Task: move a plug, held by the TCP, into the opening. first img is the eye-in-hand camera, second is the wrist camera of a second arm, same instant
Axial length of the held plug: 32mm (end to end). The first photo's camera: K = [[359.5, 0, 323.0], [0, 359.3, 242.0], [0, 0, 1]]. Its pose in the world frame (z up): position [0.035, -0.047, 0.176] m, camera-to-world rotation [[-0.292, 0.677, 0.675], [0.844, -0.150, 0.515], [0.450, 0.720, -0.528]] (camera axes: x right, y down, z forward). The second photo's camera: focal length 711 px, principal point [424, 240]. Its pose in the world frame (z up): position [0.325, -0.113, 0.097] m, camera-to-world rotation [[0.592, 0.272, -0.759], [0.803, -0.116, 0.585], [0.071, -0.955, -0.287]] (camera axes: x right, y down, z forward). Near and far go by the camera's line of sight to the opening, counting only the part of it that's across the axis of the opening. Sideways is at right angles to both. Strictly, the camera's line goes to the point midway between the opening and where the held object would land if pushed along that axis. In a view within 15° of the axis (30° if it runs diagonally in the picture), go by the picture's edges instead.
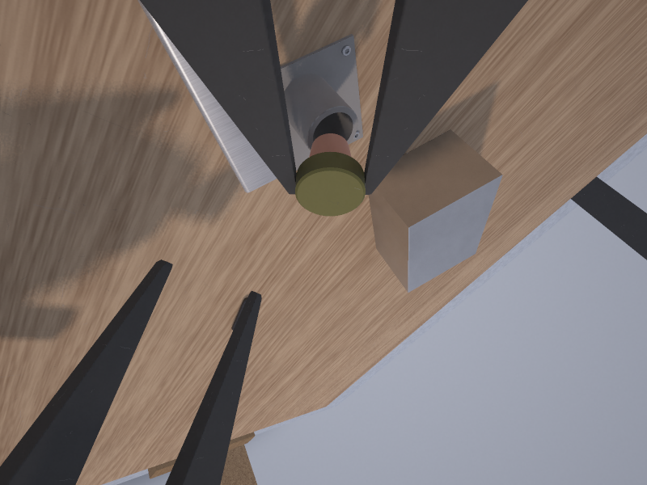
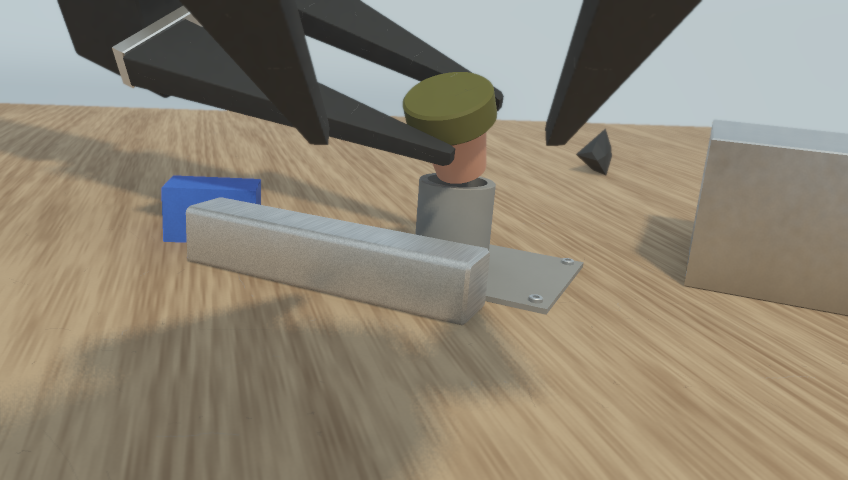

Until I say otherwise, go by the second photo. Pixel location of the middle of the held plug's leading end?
[461, 168]
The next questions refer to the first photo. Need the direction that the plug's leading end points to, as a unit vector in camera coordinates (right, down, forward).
[0.01, -0.82, 0.58]
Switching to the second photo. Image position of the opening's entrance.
[457, 180]
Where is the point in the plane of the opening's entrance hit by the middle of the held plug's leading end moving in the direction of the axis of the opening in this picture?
[459, 183]
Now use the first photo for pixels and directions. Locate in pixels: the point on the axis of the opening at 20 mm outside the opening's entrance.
[352, 156]
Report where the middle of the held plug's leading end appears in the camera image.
[330, 148]
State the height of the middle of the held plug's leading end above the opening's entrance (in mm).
5.8 mm
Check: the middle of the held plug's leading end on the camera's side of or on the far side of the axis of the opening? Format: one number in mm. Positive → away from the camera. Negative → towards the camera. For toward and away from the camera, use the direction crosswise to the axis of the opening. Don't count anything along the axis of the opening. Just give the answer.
0.9
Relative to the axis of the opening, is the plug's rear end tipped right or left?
Left
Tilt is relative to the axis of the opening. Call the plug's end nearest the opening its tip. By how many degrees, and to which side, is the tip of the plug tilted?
24° to the right
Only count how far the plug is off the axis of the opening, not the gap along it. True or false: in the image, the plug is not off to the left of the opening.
False
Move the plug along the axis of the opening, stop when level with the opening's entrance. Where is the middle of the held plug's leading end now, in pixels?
[325, 142]
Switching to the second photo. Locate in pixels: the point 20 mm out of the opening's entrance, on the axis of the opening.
[462, 128]
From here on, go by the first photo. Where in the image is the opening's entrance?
[333, 133]
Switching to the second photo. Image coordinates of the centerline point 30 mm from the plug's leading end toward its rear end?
[448, 97]
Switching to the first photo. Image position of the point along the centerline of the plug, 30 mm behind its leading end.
[330, 192]
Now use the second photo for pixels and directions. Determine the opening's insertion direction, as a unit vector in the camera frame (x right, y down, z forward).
[-0.07, 0.96, 0.29]
